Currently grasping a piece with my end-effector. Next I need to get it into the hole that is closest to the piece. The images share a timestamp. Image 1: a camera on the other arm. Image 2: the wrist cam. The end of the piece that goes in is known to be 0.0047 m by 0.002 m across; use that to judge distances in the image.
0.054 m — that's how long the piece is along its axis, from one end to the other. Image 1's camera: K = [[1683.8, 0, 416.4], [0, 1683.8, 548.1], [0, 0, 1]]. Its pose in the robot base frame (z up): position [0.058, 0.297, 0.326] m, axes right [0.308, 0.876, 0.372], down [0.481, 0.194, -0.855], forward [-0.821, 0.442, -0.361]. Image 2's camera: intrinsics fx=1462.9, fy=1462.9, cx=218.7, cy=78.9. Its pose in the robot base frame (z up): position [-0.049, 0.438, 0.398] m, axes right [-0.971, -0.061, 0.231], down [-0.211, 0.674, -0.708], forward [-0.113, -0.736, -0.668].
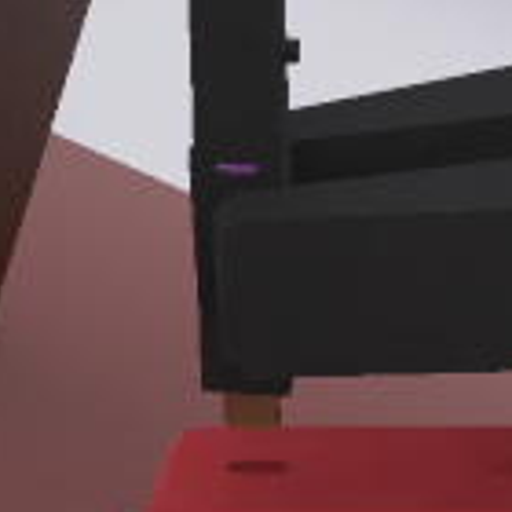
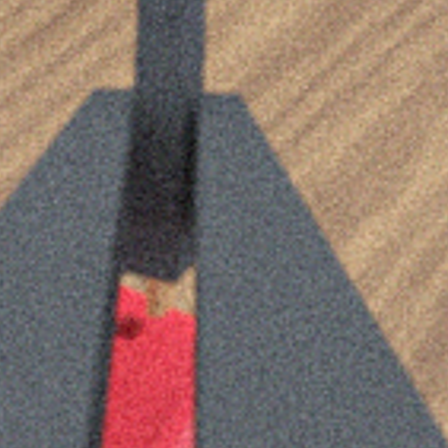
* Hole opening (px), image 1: (260, 466)
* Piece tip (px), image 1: (252, 422)
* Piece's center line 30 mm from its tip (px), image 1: (240, 79)
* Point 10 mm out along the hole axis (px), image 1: (255, 349)
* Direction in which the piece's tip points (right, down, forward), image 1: [-0.04, 0.75, 0.66]
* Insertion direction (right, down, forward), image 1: [0.00, 0.90, 0.43]
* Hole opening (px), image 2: (129, 326)
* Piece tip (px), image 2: (160, 308)
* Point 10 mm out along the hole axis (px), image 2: (158, 243)
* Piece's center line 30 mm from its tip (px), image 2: (171, 26)
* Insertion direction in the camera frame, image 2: [-0.32, 0.89, 0.34]
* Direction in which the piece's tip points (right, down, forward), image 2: [-0.05, 0.95, 0.32]
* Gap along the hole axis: 3 mm
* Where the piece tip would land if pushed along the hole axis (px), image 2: (151, 332)
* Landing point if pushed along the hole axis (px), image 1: (253, 455)
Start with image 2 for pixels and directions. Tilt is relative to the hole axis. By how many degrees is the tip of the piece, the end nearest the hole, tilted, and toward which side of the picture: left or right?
16° to the right
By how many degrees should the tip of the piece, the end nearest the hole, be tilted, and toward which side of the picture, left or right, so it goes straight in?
16° to the left
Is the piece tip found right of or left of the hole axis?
Right
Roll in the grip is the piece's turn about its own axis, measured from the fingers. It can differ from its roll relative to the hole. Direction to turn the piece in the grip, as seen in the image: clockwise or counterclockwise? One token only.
counterclockwise
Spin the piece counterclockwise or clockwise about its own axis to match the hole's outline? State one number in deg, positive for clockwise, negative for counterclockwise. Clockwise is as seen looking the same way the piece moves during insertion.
-3
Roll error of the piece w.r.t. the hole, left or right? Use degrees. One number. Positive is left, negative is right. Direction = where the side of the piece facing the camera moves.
3
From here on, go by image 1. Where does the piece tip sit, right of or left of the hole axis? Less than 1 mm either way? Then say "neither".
neither
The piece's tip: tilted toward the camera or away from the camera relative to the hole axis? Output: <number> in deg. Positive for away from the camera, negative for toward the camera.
16
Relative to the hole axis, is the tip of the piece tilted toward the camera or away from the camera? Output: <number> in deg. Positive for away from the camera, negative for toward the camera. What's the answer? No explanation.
16
